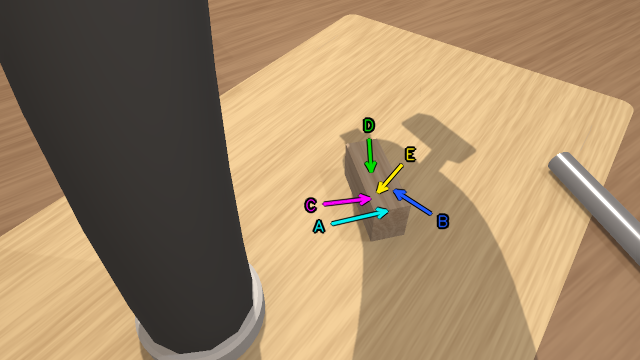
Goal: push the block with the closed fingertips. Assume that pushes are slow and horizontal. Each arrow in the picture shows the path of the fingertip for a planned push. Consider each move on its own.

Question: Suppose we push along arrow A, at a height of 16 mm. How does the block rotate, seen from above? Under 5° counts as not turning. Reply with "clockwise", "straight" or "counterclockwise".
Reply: counterclockwise

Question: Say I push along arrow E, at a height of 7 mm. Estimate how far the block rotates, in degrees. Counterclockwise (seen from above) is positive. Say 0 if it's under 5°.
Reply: 17
